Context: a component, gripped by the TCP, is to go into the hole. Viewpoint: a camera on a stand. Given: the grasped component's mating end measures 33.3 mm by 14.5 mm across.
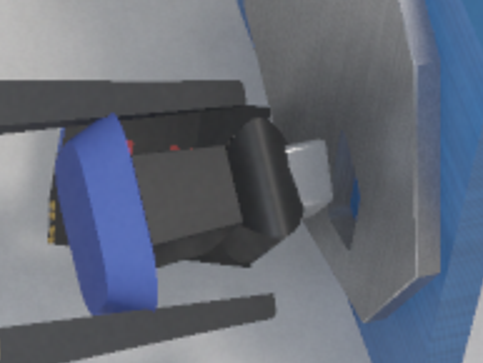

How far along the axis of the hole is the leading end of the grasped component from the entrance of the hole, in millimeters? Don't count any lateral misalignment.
7.8 mm
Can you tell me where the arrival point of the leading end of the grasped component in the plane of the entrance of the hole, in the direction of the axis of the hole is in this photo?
(347, 173)
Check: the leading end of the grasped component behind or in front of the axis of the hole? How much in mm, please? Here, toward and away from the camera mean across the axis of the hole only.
Hard to tell from this view: somewhere between 14.0 mm in front and 4.0 mm in front. A closer look or another angle would help.
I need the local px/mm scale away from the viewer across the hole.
1.1
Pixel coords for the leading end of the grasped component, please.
(316, 179)
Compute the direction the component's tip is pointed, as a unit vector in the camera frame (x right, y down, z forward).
[0.97, -0.21, 0.15]
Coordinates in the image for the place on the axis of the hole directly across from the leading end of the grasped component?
(313, 203)
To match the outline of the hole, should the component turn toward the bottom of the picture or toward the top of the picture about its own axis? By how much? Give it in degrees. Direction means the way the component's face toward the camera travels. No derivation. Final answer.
Up, 26°
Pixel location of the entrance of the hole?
(344, 197)
